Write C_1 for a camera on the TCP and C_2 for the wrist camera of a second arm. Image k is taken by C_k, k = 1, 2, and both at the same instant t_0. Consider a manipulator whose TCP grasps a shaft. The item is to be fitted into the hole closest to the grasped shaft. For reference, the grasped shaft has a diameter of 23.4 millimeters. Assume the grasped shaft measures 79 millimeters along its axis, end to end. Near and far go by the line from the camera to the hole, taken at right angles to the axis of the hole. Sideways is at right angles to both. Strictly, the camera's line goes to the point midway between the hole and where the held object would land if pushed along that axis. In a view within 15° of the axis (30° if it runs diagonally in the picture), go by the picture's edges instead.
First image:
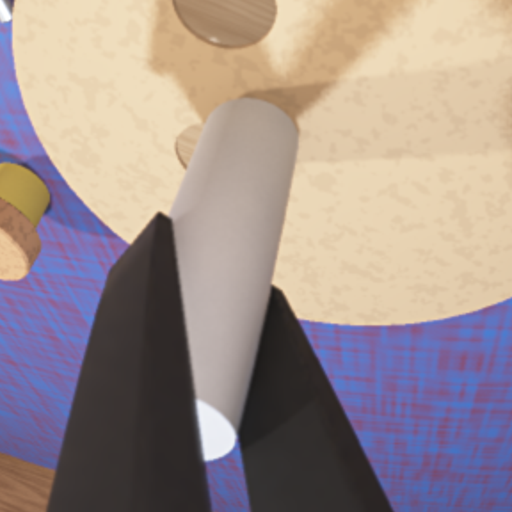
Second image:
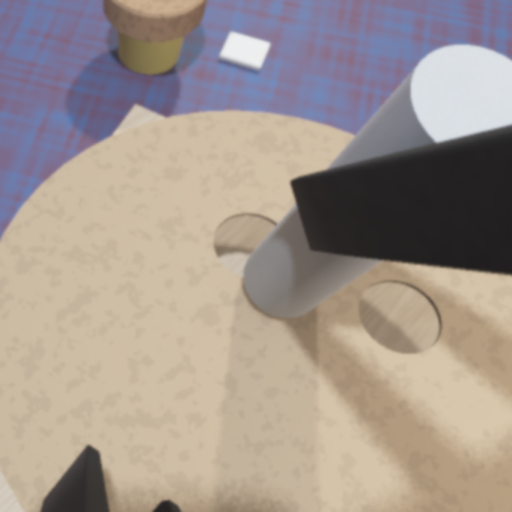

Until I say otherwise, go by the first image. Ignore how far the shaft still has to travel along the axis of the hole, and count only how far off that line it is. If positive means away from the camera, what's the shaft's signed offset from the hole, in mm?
-14.2 mm
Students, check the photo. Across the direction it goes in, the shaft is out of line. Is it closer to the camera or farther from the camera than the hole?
Closer
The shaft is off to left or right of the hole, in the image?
Right
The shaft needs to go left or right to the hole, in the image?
Left
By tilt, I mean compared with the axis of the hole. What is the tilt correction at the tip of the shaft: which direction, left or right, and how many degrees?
Right, 2°
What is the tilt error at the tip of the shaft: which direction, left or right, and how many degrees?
Left, 2°
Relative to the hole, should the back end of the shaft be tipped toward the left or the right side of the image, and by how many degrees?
Toward the left side, 2 degrees
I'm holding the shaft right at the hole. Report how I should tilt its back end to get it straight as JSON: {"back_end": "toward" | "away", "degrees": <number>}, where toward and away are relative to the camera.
{"back_end": "away", "degrees": 8}
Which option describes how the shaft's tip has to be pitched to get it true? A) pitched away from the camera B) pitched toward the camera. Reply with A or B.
B
